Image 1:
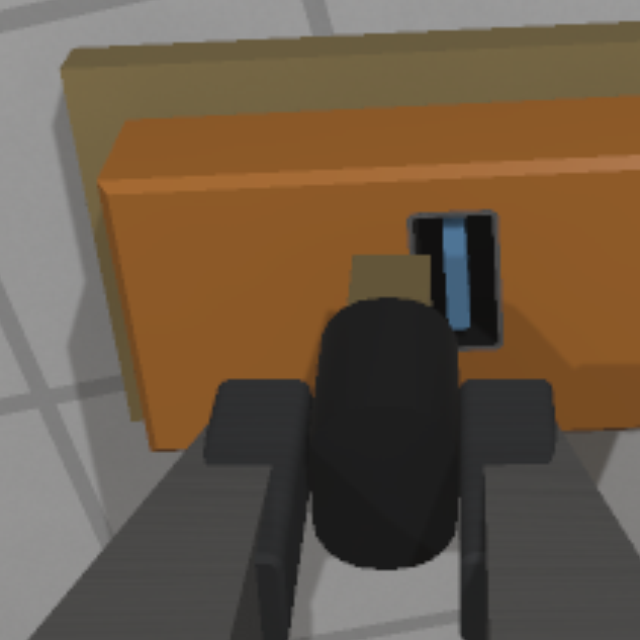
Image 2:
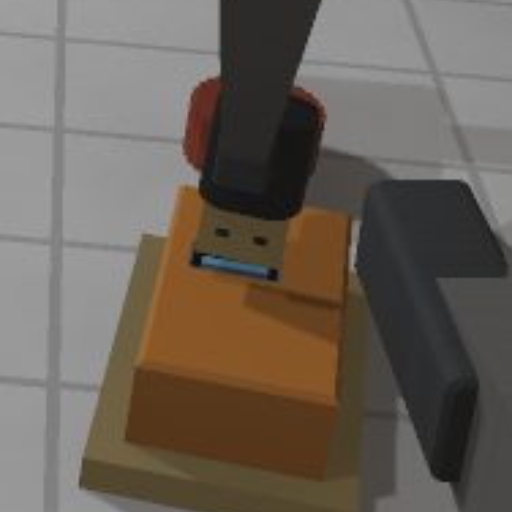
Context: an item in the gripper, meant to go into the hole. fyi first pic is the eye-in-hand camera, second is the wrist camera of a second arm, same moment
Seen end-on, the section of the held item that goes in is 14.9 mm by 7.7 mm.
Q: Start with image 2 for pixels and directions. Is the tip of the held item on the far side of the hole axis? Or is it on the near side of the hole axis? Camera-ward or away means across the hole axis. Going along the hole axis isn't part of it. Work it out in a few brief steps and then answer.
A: Image 2: tip at (239, 250), hole at (235, 261)
Image 1: tip at (393, 319), hole at (456, 283)
Let g be the gap along the axis, d the offset away from image 2's camera, and s the offset to the right in image 2
s ≈ 0.3 mm
In image 2 it looks 2.1 mm out along the axis: 0.84 g + 0.54 d = 2.1
In image 1 it looks -6.3 mm across the axis (right is positive): 1.0 d + 0.05 s = -6.3
Solving: g = 6.6 mm, d = -6.3 mm
Final answer: Near side
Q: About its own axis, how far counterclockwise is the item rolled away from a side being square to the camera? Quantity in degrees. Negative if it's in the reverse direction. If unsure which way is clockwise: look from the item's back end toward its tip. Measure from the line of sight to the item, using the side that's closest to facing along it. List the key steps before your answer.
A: Across its tip, its midline runs from (197, 240) to (281, 259)
Square to the camera, that would run from (197, 241) to (281, 258)
So it's rolled about 2° clockwise
Final answer: -2
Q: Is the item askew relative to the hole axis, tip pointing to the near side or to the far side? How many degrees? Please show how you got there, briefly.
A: Tip at (239, 250)
10 mm back along its center line: (249, 201)
If it were straight, that would be at (248, 201)
The difference has a component of 0.1 px to the far side
At about 2.95 px/mm, that's 0.1 / 2.95 = 0.0 mm
Its back end leans asin(0.0 / 10) = 0° that way
Final answer: 0°
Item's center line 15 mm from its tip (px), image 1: (388, 402)
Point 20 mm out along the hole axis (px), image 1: (456, 386)
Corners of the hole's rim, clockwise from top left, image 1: (412, 218), (492, 214), (498, 344), (422, 348)
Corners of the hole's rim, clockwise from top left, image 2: (195, 241), (280, 257), (276, 281), (190, 265)
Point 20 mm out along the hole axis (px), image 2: (253, 166)
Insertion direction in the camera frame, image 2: [-0.08, 0.86, 0.51]
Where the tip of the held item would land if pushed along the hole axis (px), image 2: (233, 280)
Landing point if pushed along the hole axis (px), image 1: (395, 288)
